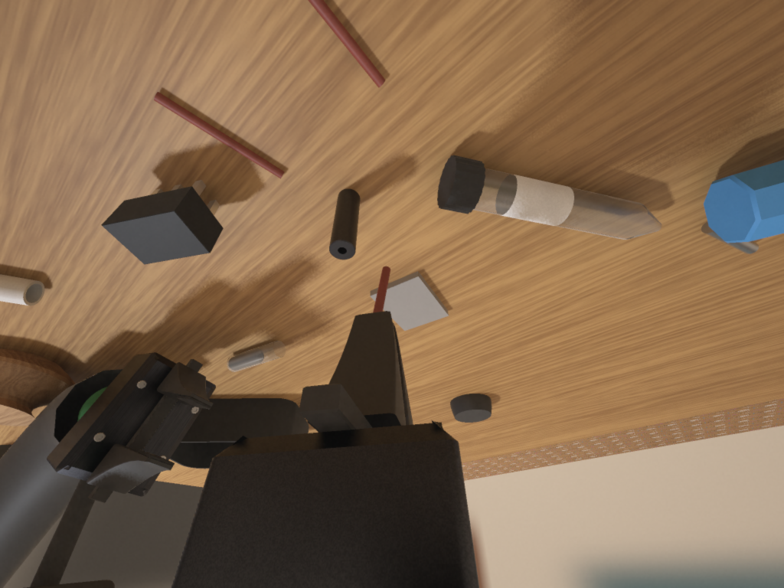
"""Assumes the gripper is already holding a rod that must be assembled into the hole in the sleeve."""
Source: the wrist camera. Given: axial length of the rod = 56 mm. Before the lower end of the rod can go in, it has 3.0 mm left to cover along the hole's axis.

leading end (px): (386, 269)
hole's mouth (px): (342, 250)
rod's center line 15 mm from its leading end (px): (381, 292)
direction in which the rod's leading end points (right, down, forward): [0.13, -0.74, 0.67]
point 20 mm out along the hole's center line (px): (338, 282)
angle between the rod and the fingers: 8.3 degrees
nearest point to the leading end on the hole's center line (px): (341, 255)
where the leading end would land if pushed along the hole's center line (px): (386, 264)

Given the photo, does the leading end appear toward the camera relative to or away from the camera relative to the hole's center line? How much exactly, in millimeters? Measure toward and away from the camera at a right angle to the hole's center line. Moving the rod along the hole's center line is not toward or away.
7 mm away

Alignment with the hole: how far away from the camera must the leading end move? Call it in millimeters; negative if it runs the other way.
-7

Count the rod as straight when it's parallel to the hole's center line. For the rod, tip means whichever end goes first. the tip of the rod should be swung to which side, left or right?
left

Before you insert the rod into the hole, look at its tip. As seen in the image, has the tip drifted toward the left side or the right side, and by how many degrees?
The right side, 8.3 degrees
